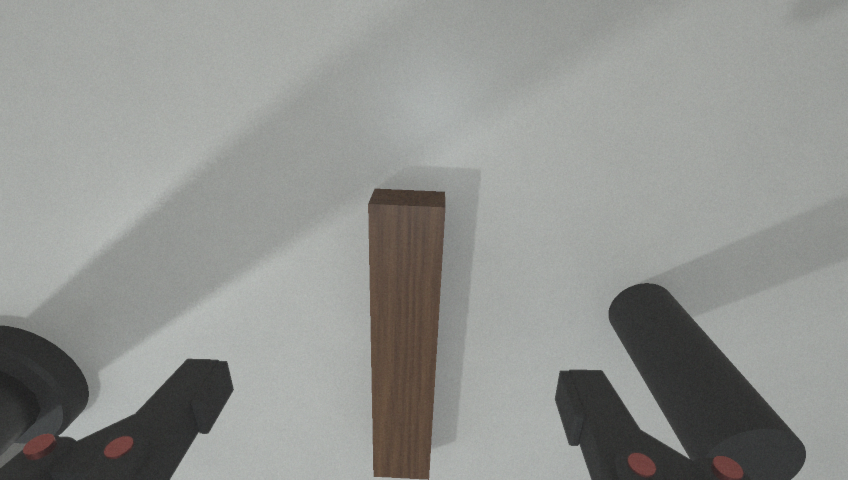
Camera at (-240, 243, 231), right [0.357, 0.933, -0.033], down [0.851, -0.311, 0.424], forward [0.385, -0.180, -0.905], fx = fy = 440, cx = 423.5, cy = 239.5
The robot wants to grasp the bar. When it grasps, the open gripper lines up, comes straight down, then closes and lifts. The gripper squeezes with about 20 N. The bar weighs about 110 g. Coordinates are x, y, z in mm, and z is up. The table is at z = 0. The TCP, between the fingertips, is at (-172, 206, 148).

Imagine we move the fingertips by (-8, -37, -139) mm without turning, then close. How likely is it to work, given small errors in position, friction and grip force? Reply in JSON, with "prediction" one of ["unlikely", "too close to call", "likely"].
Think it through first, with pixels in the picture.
Open fingertips: (275, 202) and (422, 205)
Their height above the table: 9 mm
Way in: a finger hits the bar at (425, 207).
Answer: {"prediction": "unlikely"}
